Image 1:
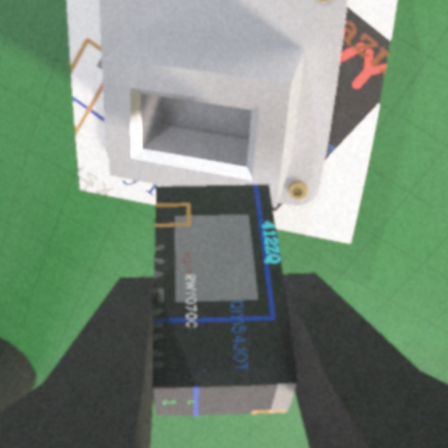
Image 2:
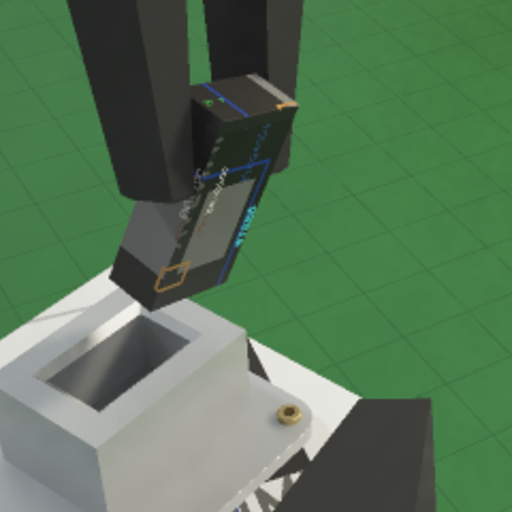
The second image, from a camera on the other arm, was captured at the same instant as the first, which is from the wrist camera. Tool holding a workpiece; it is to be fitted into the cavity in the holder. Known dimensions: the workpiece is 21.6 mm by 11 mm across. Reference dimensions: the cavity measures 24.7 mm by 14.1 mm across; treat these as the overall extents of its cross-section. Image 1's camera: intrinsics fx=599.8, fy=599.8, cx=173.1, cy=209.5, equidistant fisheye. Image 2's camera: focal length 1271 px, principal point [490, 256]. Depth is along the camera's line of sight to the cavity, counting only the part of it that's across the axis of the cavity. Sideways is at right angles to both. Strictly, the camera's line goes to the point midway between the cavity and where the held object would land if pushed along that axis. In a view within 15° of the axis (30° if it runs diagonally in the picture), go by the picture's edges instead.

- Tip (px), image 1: [212, 204]
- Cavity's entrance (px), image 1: [191, 133]
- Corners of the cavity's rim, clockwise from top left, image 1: [137, 96], [250, 113], [245, 171], [138, 152]
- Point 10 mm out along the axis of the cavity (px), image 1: [177, 155]
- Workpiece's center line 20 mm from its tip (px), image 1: [217, 288]
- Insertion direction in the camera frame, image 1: [0.31, -0.54, 0.78]
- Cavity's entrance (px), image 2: [119, 354]
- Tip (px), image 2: [168, 281]
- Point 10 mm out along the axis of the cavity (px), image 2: [113, 315]
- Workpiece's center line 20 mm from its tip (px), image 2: [201, 195]
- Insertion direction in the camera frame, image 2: [-0.07, 0.78, 0.62]
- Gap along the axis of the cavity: 1.58 cm
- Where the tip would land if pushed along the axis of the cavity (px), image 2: [175, 341]
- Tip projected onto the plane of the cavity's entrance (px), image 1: [231, 165]
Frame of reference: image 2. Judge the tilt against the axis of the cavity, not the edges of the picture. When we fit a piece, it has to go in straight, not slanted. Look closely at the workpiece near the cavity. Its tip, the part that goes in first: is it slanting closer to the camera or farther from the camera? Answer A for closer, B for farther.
A
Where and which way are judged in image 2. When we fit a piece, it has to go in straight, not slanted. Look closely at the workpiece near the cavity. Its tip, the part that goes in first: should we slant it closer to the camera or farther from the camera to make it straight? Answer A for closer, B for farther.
B
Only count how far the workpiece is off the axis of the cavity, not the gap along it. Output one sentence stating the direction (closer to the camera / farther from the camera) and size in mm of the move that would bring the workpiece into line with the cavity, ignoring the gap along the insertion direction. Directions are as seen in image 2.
Move it 1.3 mm closer to the camera.
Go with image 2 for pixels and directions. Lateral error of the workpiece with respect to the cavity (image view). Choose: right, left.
Right
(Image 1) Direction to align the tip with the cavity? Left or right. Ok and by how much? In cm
1.08 cm left
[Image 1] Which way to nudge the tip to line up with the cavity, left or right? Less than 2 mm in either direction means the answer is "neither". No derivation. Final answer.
Left
